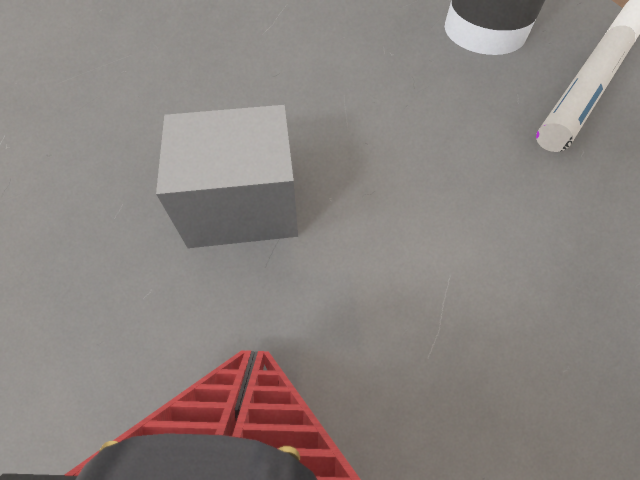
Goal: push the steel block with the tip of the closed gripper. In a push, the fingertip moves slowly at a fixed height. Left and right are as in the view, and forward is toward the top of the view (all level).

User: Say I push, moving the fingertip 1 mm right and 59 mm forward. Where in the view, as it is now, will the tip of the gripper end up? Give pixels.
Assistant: (267, 216)

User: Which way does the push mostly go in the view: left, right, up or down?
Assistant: up

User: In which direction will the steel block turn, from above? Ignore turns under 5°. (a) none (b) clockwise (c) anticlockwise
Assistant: c
